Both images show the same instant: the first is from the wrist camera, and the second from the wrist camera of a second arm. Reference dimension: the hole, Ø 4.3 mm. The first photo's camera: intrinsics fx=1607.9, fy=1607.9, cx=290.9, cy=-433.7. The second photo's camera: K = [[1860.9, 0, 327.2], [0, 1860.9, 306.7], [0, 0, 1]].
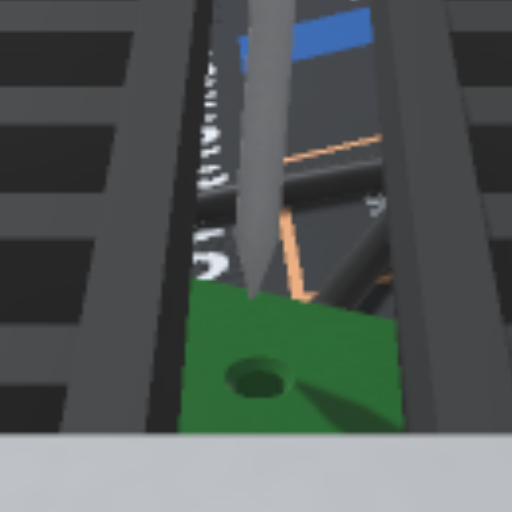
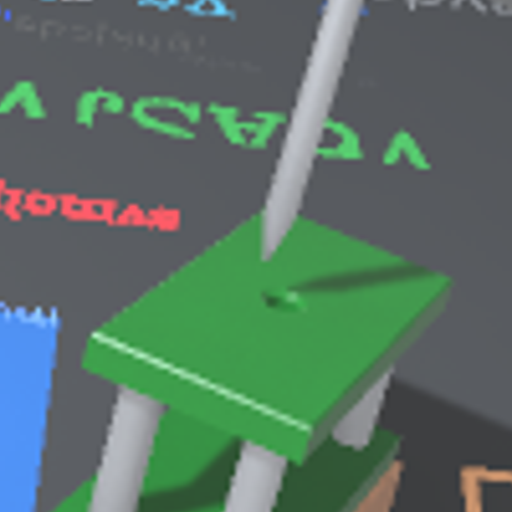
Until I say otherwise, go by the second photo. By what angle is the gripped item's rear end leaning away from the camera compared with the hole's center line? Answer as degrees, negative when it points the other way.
4
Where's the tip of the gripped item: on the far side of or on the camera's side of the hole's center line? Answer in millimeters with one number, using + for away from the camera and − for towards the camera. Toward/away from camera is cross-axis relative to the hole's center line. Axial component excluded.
-1.0
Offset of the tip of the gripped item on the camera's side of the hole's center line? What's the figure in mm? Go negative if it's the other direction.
1.0
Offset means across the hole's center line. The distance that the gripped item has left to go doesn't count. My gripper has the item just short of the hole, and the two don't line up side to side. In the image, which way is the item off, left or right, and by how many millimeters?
Left, 3.3 mm
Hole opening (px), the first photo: (259, 377)
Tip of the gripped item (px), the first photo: (252, 298)
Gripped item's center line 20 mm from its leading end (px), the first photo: (268, 66)
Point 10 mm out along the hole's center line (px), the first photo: (260, 258)
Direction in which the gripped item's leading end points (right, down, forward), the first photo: [-0.07, 0.99, 0.11]
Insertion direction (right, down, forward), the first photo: [-0.01, 1.00, 0.08]
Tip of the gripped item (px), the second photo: (265, 260)
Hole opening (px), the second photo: (284, 300)
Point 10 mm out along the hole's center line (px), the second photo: (306, 224)
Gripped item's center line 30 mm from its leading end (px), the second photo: (341, 14)
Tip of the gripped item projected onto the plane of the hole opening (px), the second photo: (255, 296)
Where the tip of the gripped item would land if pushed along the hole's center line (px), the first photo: (252, 353)
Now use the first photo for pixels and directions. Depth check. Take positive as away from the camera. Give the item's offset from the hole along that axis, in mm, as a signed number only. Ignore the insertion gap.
+3.4
